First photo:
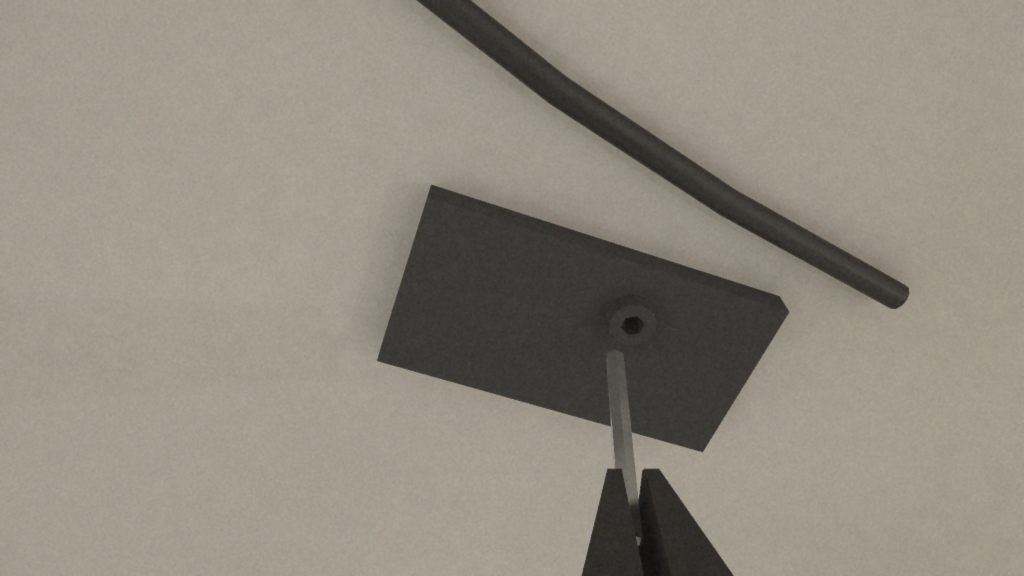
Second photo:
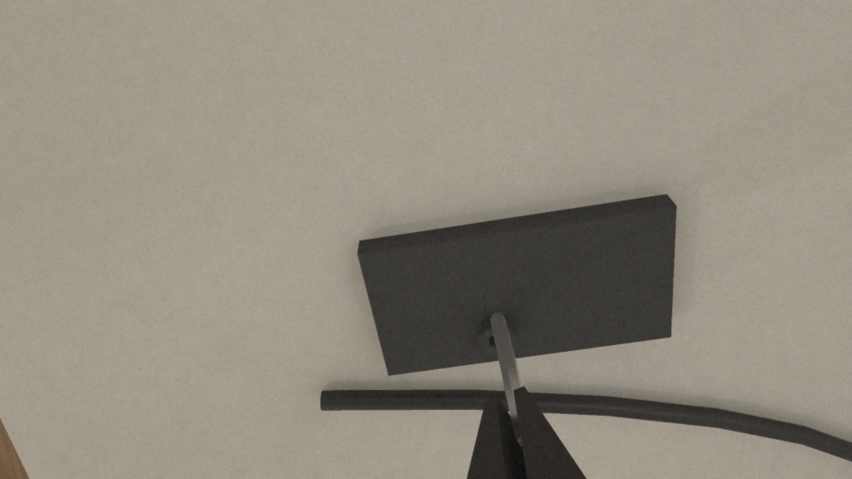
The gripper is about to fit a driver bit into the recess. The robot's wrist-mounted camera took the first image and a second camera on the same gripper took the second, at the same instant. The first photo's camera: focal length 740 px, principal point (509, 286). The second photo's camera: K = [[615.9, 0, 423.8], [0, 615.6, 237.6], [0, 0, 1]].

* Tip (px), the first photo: (614, 355)
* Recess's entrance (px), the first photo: (632, 326)
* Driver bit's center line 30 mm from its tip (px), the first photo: (625, 482)
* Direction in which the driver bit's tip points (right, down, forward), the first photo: [0.06, -0.57, 0.82]
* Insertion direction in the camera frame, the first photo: [0.01, -0.49, 0.87]
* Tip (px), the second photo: (497, 318)
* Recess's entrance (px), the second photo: (497, 341)
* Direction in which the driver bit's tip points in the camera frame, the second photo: [-0.01, -0.39, 0.92]
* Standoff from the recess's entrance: 0 mm
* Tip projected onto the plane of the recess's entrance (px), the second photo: (497, 317)
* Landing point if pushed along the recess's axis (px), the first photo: (614, 355)

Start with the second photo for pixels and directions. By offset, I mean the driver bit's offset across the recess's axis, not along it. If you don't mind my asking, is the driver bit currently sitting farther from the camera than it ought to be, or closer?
closer

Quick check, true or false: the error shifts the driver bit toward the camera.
True

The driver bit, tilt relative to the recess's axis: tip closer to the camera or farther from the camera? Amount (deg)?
Farther, 7°

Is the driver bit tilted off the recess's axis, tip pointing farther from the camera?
Yes

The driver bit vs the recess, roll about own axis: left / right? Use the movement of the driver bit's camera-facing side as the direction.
Left

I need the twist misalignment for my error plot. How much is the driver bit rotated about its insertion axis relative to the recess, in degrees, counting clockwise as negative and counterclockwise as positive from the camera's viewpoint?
19°
